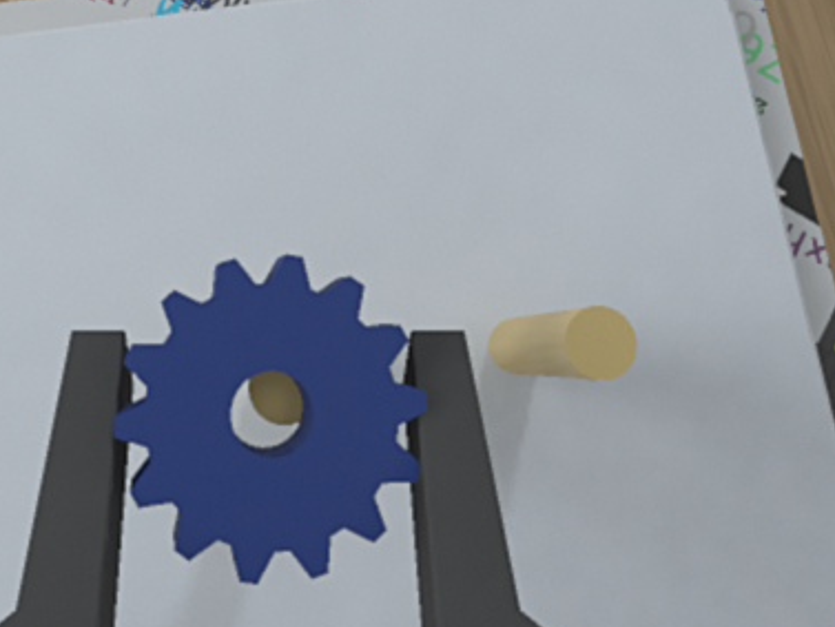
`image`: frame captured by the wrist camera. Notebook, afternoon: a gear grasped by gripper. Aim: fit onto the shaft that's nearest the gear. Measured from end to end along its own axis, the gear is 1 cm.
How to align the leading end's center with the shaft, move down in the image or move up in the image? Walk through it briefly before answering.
Leading end at [264, 406], shaft at [284, 387]
Gap along the axis ≈ 1.5 mm
Pushed straight on, it lands at [264, 406]
Its miss has a component of 18.7 px down in the image
Scale that way ≈ 10.05 px/mm
Offset = 18.7 / 10.05 = 1.9 mm
Final answer: up
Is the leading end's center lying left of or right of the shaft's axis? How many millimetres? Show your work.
Leading end at [264, 406], shaft at [284, 387]
Gap along the axis ≈ 1.5 mm
Pushed straight on, it lands at [264, 406]
Its miss has a component of 20.2 px left
Scale that way ≈ 9.55 px/mm
Offset = 20.2 / 9.55 = 2.1 mm
Final answer: left, 2.1 mm
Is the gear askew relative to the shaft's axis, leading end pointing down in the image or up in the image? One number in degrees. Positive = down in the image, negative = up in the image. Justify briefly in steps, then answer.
Leading end at [264, 406]
10 mm back along its center line: [272, 414]
If it were straight, that would be at [263, 410]
The difference has a component of 3.9 px down in the image
At about 11.01 px/mm, that's 3.9 / 11.01 = 0.4 mm
Its tail end leans asin(0.4 / 10) = 2° that way, so its leading end points up in the image
Final answer: -2
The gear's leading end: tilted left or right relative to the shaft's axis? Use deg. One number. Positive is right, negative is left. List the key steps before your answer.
Leading end at [264, 406]
10 mm back along its center line: [272, 414]
If it were straight, that would be at [263, 410]
The difference has a component of 8.8 px right
At about 10.43 px/mm, that's 8.8 / 10.43 = 0.8 mm
Its tail end leans asin(0.8 / 10) = 5° that way, so its leading end points left
Final answer: -5
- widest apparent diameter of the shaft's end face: 76 px
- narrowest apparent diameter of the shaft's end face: 72 px
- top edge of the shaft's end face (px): [284, 349]
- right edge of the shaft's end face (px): [320, 387]
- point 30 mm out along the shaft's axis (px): [288, 396]
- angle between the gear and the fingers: 60°
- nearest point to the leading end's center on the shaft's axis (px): [284, 387]
